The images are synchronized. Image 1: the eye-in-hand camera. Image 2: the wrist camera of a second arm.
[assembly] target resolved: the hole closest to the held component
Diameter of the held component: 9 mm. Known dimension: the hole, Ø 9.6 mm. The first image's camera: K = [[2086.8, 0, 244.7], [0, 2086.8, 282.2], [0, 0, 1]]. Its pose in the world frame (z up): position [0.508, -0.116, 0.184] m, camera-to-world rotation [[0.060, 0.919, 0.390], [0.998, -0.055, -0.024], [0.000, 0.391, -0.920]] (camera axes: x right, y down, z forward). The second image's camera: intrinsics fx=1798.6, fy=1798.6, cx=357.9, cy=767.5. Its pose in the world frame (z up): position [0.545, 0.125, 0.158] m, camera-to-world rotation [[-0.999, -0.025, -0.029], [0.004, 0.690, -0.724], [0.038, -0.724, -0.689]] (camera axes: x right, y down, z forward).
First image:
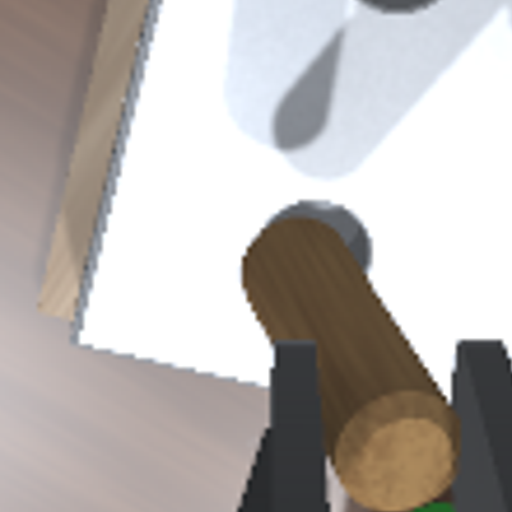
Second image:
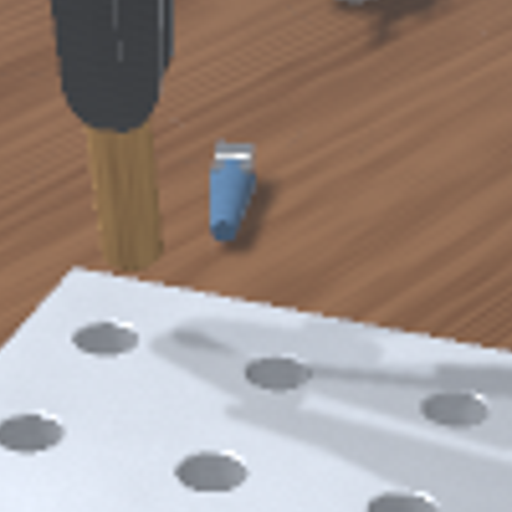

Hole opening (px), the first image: [314, 254]
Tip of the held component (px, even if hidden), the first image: [291, 263]
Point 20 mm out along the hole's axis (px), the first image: [322, 352]
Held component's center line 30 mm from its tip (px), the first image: [391, 435]
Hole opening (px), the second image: [106, 337]
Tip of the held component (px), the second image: [133, 257]
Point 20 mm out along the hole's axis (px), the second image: [98, 212]
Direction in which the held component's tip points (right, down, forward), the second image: [-0.01, 0.57, 0.82]
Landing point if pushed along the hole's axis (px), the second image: [137, 331]
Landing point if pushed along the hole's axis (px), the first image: [288, 208]
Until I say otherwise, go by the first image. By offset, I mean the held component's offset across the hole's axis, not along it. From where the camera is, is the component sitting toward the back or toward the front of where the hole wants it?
front
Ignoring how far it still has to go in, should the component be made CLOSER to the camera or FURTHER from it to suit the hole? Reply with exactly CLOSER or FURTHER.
FURTHER
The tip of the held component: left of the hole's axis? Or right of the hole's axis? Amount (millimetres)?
Left, 1.9 mm
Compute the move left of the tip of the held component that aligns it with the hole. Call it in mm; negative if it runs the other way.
-1.9
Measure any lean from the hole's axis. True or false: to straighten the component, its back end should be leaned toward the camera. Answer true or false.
true
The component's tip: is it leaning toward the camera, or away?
toward
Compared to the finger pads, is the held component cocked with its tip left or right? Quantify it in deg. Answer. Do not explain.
Left, 12°
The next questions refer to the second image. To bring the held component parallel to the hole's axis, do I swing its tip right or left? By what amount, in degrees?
Left, 3°
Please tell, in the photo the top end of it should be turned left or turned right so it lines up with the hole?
right
